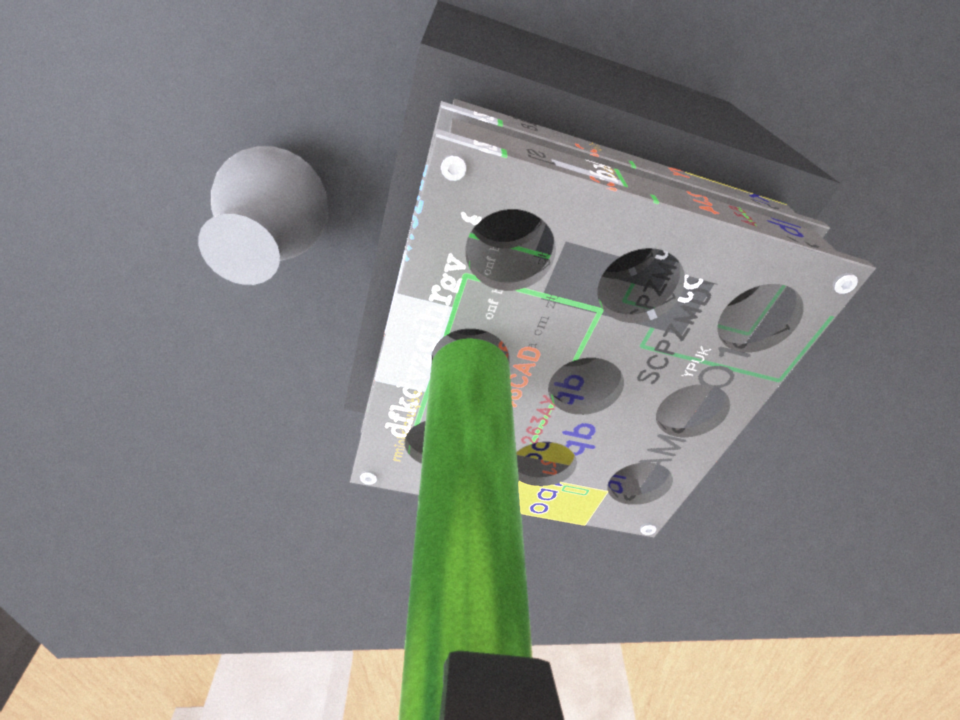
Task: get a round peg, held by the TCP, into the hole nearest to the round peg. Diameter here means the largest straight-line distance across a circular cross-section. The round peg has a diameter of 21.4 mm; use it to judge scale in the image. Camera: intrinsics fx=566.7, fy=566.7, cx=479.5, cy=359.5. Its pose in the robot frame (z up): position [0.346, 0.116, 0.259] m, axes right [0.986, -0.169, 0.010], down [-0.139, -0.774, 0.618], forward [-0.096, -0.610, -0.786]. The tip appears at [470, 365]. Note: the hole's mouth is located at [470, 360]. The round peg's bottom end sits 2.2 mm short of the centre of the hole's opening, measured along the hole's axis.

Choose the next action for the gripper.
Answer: It's lined up and straight, so push it straight in.
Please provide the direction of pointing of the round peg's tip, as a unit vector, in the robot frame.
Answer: [0.00, 0.01, -1.00]
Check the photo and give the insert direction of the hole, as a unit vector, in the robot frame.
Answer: [0.00, 0.00, -1.00]
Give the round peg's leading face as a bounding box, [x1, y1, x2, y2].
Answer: [438, 340, 502, 389]
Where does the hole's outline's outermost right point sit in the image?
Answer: [509, 360]
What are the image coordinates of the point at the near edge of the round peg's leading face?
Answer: [470, 340]
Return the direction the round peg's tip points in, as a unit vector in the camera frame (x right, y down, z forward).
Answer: [-0.01, -0.62, 0.78]
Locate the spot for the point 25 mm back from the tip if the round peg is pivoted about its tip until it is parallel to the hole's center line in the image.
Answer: [470, 431]
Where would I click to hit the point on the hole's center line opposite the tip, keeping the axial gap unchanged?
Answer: [470, 365]
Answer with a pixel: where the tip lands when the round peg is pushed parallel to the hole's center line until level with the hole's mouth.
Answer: [470, 360]
